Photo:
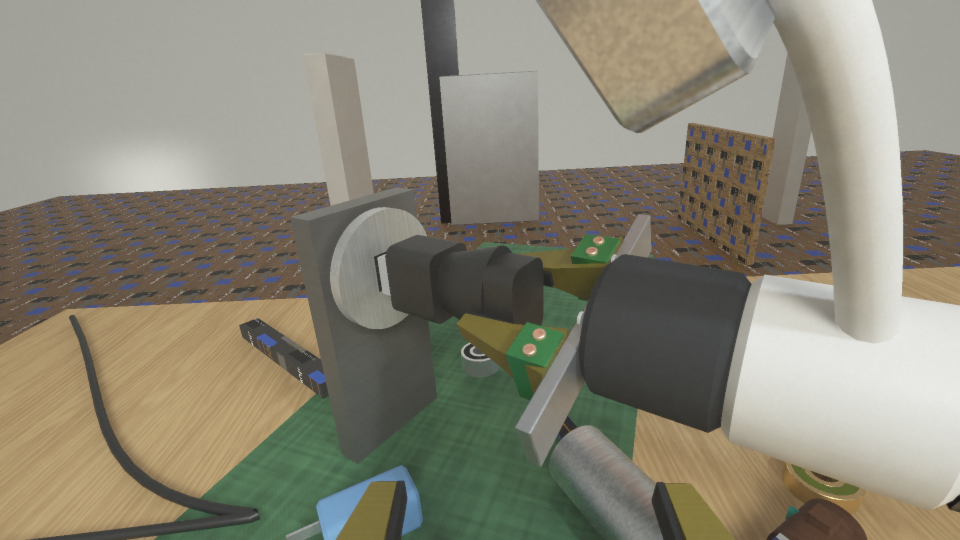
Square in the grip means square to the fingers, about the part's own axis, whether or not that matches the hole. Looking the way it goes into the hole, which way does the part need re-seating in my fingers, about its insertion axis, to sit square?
Counterclockwise

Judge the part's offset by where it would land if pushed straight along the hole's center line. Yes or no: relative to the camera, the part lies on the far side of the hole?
No

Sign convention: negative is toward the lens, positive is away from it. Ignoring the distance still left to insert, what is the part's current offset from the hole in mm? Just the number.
-6

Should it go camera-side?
No.
